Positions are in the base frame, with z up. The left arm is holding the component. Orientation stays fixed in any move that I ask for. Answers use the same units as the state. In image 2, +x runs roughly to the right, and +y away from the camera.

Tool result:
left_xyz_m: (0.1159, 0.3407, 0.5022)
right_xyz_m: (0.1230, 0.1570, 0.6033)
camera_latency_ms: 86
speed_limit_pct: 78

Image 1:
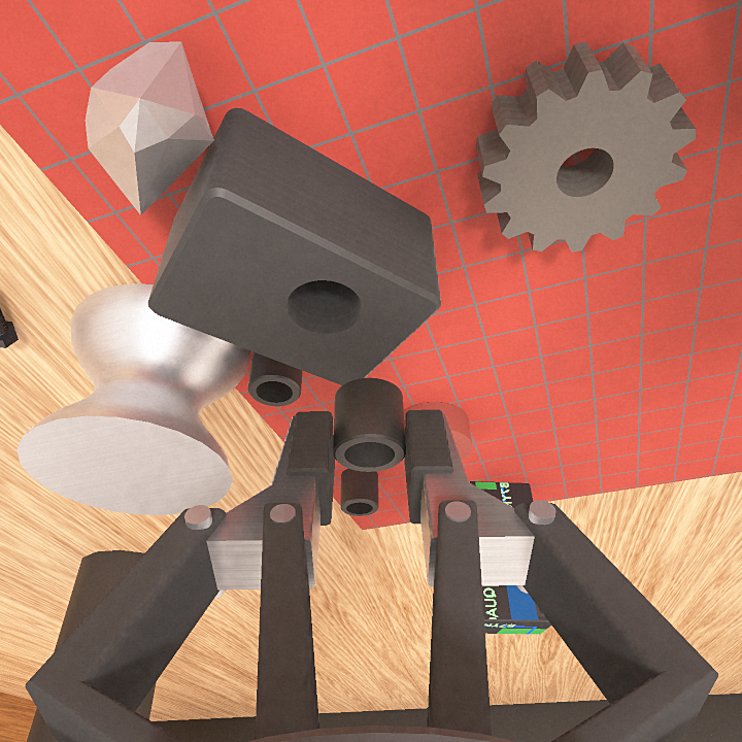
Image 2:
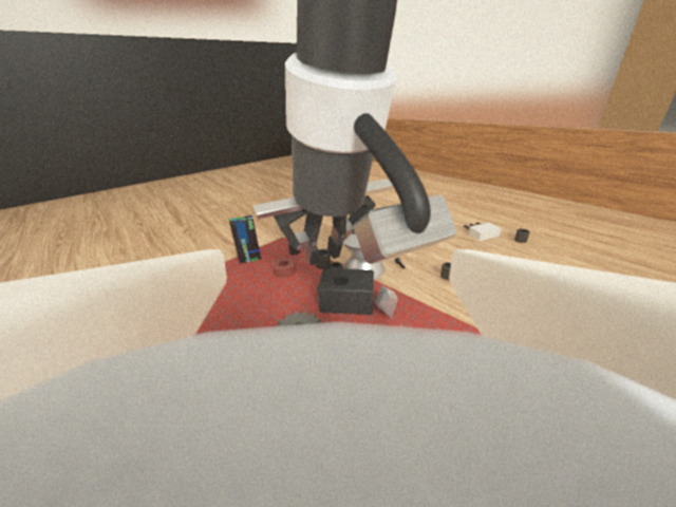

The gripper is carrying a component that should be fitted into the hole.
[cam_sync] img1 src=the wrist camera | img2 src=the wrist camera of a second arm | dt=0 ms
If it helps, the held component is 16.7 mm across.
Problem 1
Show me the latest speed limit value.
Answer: 78%
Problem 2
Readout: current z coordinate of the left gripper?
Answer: 0.5022 m
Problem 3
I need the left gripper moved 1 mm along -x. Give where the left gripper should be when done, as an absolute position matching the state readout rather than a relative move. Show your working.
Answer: Now at (0.1159, 0.3407, 0.5022)
Move by (-0.0010, 0.0000, 0.0000)
x: 0.1159 - 0.0010 = 0.1149
y: 0.3407 + 0.0000 = 0.3407
z: 0.5022 + 0.0000 = 0.5022
Final answer: (0.1149, 0.3407, 0.5022)
